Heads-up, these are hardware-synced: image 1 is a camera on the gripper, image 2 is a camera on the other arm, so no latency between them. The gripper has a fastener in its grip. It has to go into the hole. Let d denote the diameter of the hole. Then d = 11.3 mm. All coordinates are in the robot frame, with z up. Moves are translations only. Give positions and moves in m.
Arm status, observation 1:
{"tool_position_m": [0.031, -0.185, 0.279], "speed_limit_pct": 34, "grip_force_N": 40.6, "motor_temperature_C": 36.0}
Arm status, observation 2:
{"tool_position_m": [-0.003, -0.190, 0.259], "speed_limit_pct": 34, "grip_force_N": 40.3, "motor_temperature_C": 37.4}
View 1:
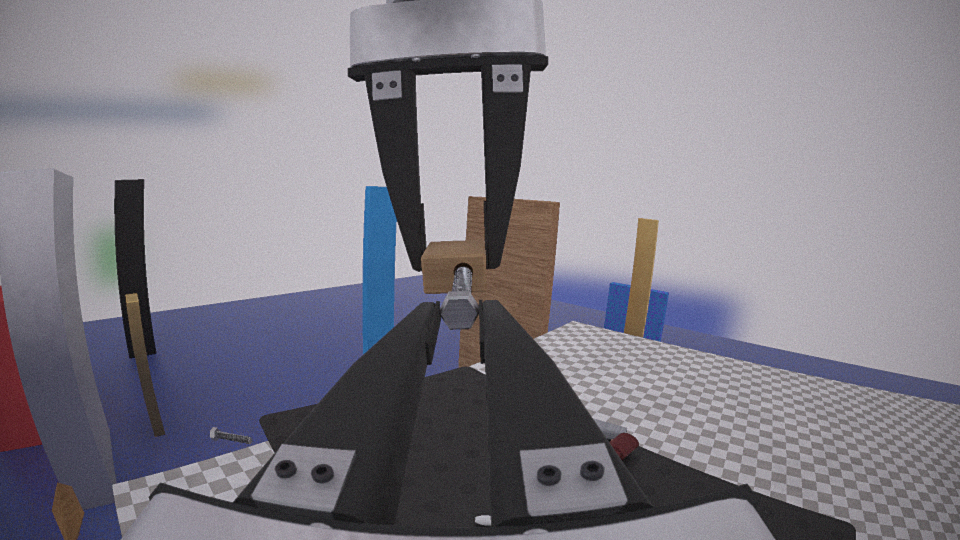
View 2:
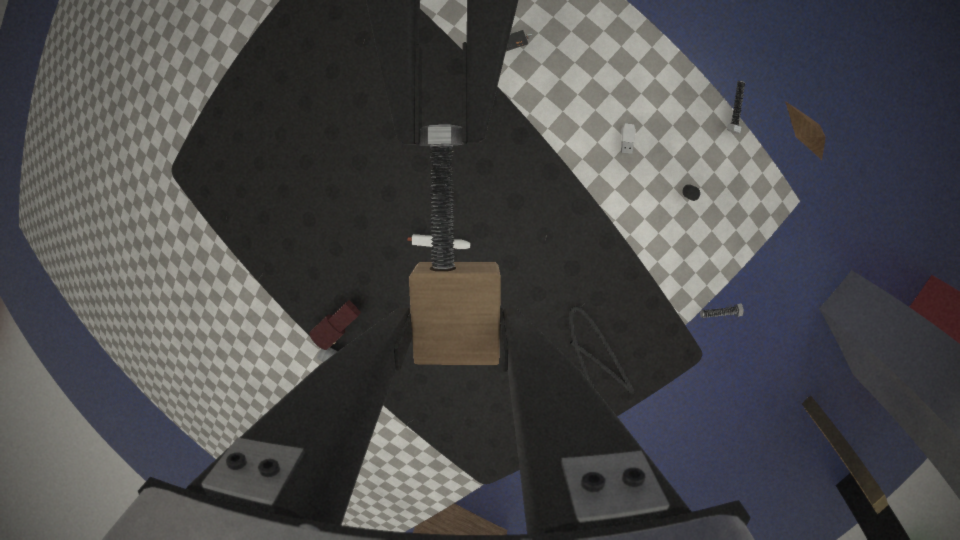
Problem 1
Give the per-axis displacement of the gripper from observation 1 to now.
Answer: [-0.034, -0.005, -0.020]
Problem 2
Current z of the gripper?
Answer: 0.259
